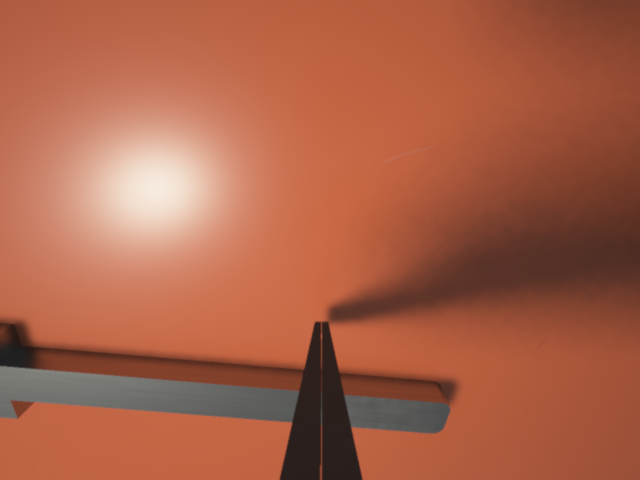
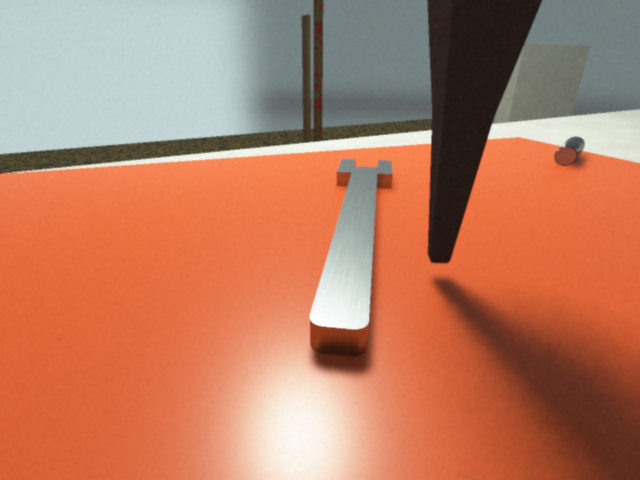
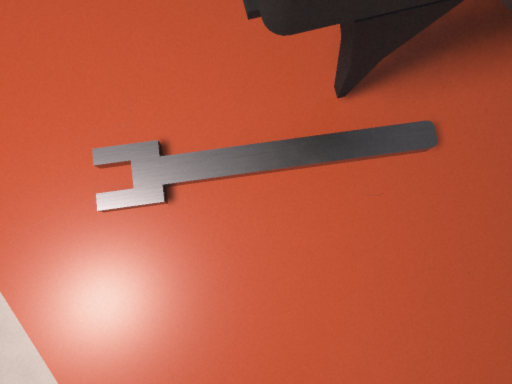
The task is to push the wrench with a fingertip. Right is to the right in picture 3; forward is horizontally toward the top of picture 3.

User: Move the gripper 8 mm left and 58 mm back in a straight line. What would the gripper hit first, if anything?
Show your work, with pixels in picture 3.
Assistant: Path of the gripper's tip: [338, 92] to [328, 175]
Height above the table: 7 mm to 7 mm
After 26 mm, a finger hits the wrench at [333, 134].
Answer: The wrench
